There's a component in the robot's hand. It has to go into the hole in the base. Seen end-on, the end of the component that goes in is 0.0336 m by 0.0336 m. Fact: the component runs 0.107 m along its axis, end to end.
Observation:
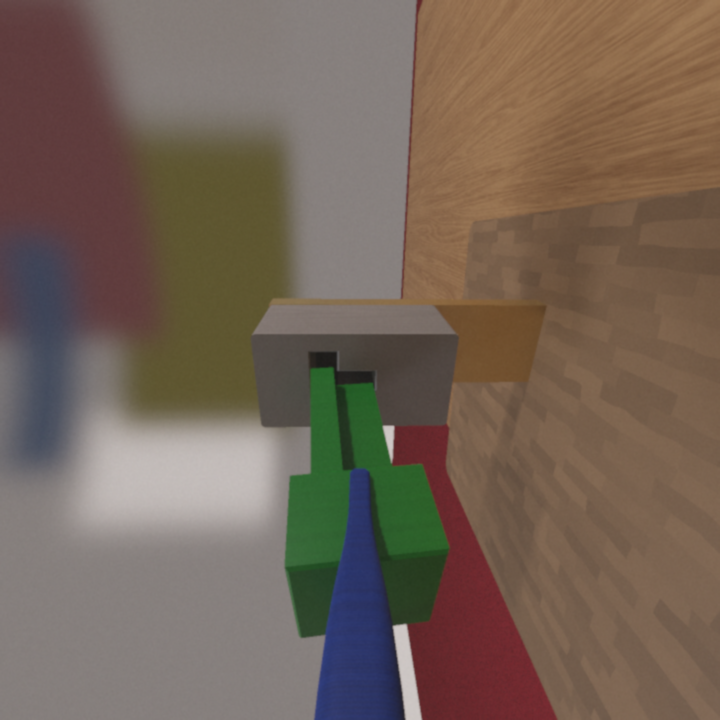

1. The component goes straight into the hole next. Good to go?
Not yet. Swing the component's rear end 4.4° left and 8.4° closer to the camera, pivoting on its leading end. Move the component 2 mm closer to the camera. Then push it straight in.
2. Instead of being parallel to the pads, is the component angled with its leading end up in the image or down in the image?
up
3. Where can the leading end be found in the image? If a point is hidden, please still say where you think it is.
(342,390)
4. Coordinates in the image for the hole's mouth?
(343,381)
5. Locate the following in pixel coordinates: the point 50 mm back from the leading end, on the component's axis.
(350,459)
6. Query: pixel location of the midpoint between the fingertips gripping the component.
(359,525)
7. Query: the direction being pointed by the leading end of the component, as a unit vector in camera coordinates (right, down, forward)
[-0.11, -0.55, 0.83]
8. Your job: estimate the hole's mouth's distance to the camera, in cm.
20.6 cm
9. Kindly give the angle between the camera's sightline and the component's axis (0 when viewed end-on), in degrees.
38.6°
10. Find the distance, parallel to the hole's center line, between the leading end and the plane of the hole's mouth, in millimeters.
6 mm
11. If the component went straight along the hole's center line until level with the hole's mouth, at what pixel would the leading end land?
(342,385)
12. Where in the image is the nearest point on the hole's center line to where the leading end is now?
(343,386)
